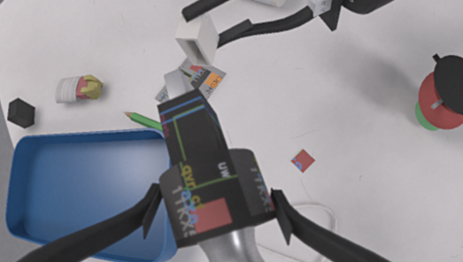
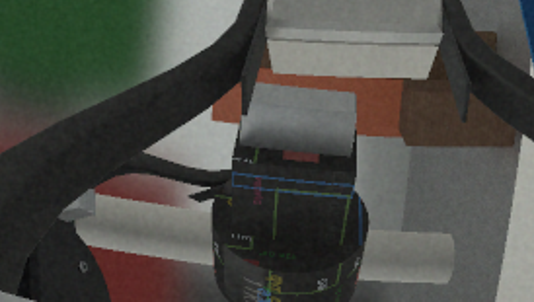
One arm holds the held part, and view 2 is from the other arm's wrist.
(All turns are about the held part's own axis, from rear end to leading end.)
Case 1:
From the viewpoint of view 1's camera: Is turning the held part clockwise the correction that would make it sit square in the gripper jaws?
yes
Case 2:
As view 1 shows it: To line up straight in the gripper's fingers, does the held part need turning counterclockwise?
no
